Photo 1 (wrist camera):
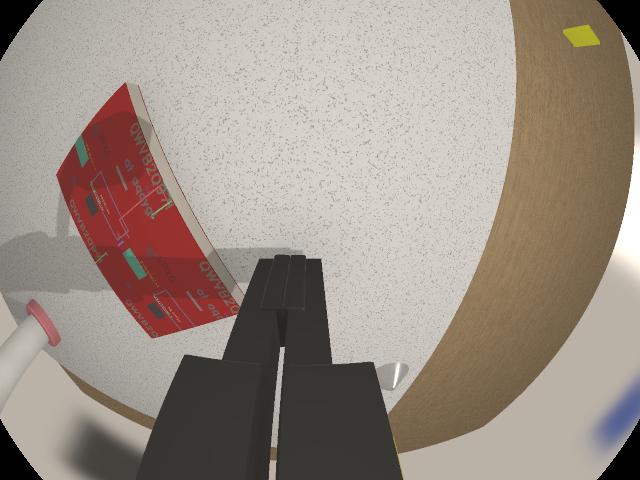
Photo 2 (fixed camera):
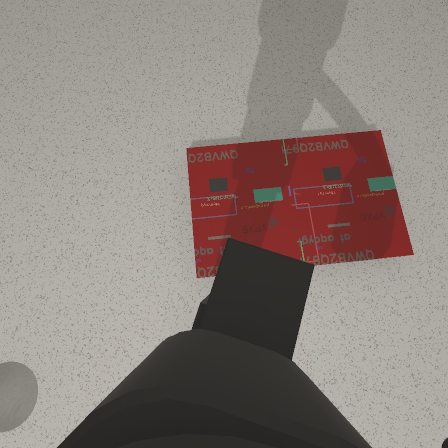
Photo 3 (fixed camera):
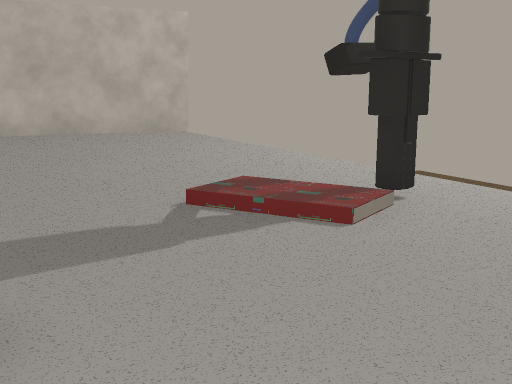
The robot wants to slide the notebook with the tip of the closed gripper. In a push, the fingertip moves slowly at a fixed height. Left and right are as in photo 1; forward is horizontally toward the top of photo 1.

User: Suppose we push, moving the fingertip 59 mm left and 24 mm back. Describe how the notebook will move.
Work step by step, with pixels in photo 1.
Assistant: The push goes from [291, 272] to [203, 303].
In photo 1, it goes mostly left.
The center of mass is at [129, 231].
The push's line passes below the center of mass.
Pushing left, below the center of mass, turns it clockwise.
Answer: It slides, and turns clockwise by about 20° (seen from above).

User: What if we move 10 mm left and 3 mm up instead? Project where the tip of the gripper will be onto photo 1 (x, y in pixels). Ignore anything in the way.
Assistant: [272, 275]

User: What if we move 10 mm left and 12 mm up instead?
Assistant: [269, 284]
